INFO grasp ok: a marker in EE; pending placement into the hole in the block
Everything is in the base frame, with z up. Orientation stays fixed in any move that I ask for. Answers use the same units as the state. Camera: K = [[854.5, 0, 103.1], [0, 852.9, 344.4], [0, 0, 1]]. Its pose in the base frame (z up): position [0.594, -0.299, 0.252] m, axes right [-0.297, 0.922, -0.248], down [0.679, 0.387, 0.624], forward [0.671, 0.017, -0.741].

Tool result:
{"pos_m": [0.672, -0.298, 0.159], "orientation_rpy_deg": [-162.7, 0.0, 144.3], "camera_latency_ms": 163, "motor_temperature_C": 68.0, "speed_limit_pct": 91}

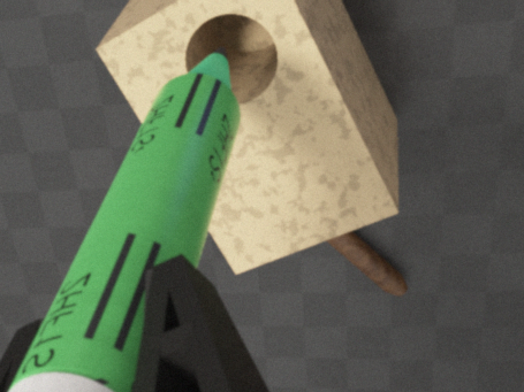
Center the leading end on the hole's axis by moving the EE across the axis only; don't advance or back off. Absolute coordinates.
[0.674, -0.295, 0.159]

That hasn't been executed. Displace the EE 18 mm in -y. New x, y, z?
[0.672, -0.316, 0.159]
